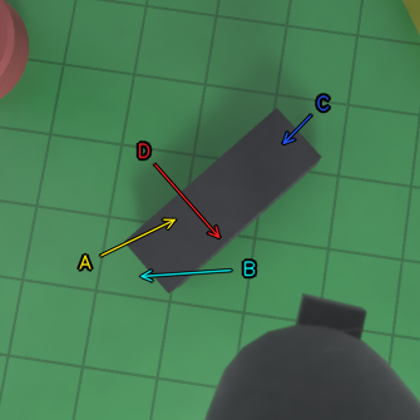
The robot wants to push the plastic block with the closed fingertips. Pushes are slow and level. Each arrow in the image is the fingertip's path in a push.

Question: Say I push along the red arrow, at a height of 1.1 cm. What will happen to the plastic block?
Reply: It slides, and turns counterclockwise by about 35° (seen from above).
